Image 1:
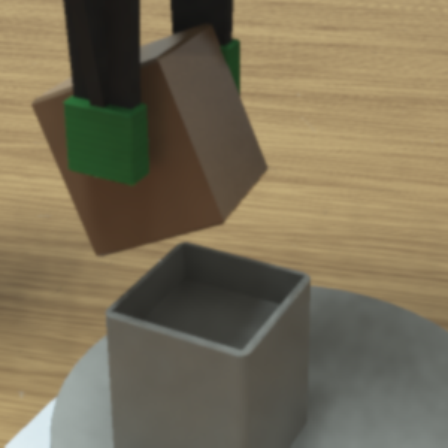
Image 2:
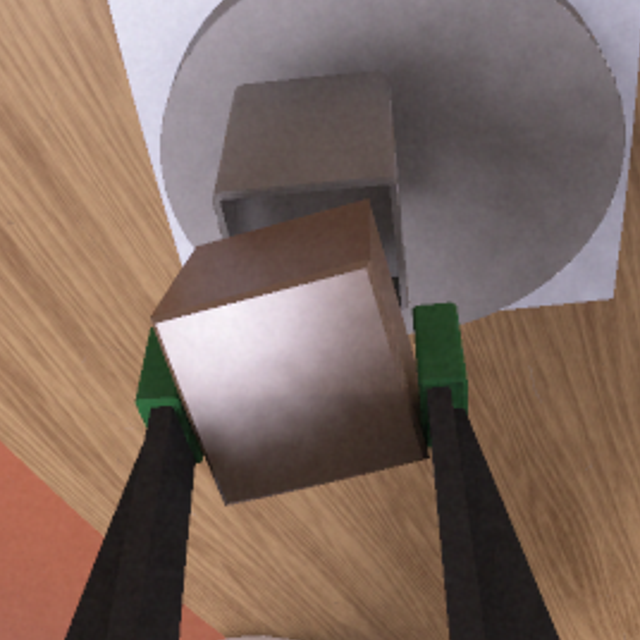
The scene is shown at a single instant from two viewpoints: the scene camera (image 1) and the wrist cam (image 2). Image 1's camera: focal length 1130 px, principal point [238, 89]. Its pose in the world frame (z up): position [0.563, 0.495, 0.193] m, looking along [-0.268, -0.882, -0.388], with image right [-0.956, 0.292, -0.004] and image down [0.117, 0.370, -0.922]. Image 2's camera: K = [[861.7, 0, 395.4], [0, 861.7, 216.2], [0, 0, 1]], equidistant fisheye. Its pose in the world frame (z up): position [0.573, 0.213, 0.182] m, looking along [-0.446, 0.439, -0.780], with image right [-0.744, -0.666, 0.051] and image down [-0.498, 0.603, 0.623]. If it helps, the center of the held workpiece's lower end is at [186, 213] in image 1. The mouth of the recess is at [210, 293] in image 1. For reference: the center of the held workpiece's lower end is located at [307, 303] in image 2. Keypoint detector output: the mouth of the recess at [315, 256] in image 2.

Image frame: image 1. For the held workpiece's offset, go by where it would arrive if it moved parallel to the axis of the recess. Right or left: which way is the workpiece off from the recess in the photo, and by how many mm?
Left, 4.7 mm

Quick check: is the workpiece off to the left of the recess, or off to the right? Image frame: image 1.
It's off to the left.
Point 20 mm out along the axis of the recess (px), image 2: [312, 334]
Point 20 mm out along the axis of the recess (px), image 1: [209, 209]

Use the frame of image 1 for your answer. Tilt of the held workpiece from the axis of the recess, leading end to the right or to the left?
Right

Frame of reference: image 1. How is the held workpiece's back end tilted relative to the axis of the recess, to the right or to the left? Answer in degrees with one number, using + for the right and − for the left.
-20.5
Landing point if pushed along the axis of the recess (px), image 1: [188, 287]
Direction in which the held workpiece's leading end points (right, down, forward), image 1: [0.36, 0.92, 0.16]

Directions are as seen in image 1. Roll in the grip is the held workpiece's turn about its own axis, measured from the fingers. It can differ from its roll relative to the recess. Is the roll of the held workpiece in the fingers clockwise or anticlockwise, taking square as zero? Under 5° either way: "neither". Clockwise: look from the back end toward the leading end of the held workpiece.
Anticlockwise
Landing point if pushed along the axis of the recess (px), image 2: [310, 235]
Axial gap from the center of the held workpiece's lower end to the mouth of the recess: 17.9 mm
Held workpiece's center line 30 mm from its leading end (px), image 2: [294, 379]
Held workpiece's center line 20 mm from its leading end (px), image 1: [150, 125]
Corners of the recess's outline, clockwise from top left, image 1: [111, 311], [183, 243], [305, 275], [242, 350]

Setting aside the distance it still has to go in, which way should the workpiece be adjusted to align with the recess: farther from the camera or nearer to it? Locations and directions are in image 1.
Nearer

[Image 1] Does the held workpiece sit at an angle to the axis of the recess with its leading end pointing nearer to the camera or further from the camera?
Nearer

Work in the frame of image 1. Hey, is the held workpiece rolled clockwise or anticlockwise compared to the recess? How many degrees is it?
Anticlockwise, 9.9°

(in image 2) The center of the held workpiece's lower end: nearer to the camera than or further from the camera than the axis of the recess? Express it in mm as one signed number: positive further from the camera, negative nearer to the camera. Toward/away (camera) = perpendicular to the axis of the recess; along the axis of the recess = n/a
-5.2

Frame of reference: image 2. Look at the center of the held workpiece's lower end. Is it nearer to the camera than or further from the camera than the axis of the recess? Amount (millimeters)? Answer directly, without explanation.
Nearer, 5.2 mm

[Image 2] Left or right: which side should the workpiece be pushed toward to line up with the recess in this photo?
right

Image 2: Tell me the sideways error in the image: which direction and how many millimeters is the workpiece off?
Left, 1.1 mm
